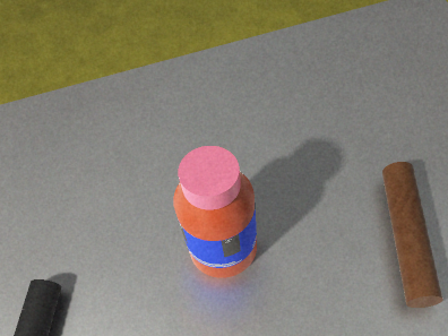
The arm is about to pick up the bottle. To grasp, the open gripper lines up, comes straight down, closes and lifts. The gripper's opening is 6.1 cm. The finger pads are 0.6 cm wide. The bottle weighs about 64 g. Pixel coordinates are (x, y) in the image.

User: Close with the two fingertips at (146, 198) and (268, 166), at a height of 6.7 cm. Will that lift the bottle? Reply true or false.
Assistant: true
